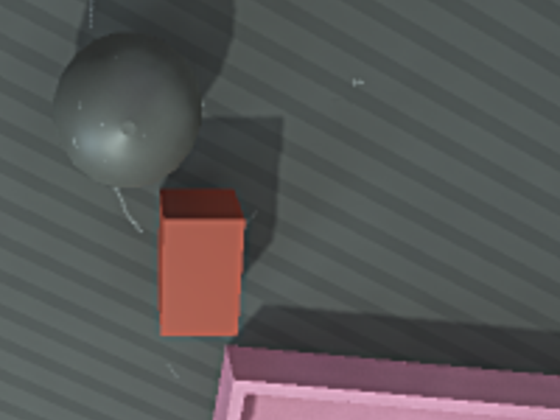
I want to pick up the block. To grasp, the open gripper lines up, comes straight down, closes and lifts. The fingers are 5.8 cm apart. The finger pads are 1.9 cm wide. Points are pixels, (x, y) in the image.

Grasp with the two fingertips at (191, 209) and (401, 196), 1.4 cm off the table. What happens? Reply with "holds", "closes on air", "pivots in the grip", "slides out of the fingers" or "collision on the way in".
collision on the way in
